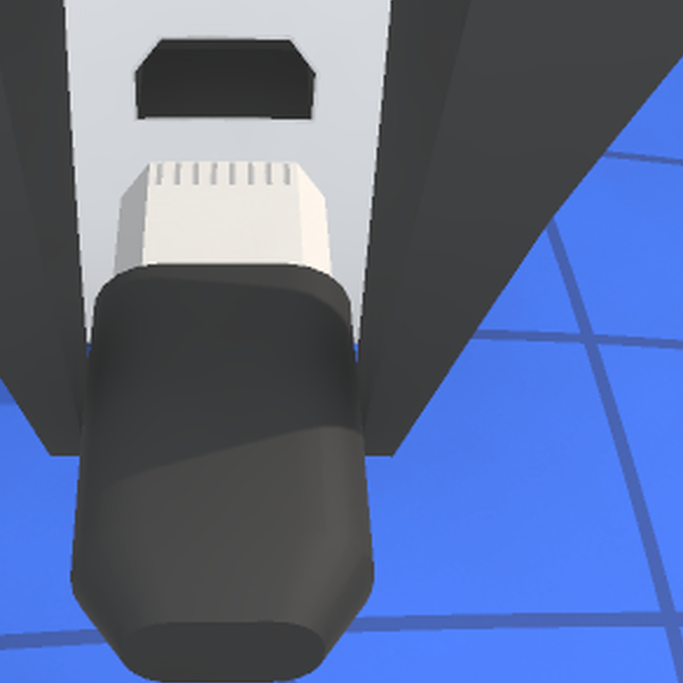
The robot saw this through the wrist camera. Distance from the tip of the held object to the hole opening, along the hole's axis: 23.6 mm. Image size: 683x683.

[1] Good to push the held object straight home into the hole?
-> Yes. It's lined up and straight, so push it straight in.
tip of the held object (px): [222, 203]
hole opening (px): [224, 79]
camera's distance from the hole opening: 13.7 cm
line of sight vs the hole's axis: 32 degrees
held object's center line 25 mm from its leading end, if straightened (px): [220, 383]
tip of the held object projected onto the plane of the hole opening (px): [224, 79]
